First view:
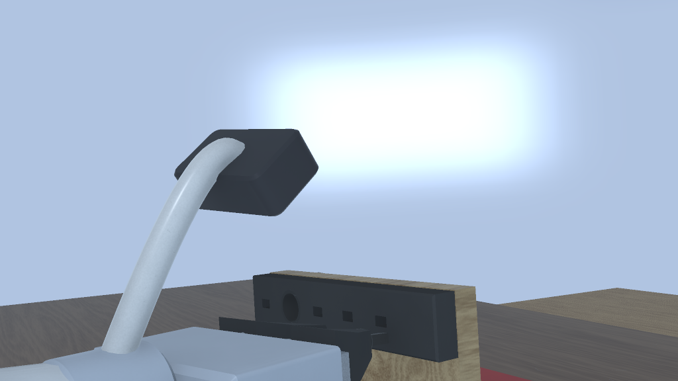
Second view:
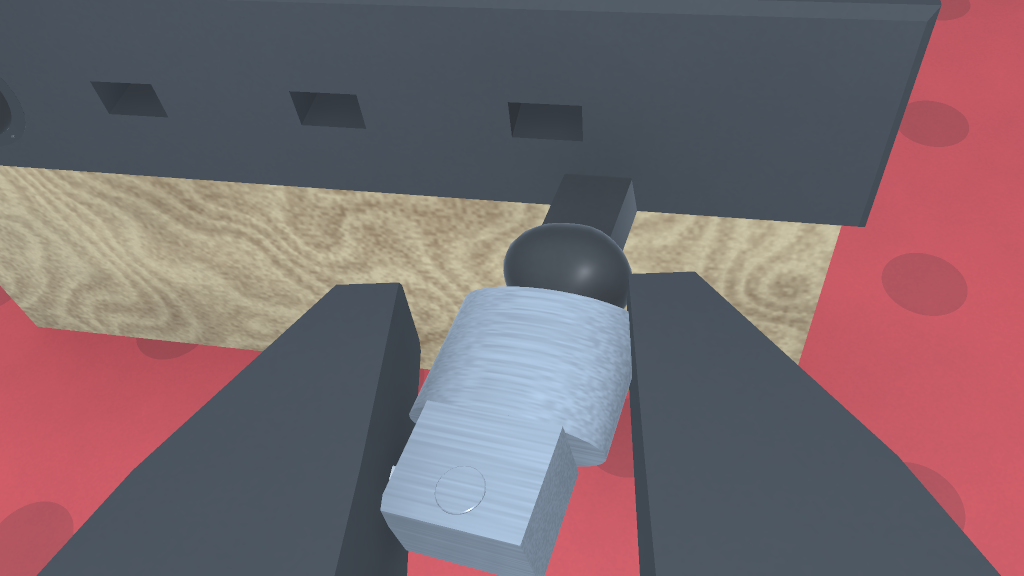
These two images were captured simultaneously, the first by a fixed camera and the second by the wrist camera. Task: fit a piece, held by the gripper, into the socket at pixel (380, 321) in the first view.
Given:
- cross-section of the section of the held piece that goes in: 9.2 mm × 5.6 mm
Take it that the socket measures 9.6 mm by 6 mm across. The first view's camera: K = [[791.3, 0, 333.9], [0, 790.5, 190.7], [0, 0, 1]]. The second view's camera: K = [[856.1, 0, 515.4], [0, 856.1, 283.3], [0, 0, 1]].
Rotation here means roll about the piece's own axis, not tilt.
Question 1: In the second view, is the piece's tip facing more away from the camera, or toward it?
Away

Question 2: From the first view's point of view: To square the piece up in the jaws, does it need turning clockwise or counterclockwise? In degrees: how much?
8° clockwise
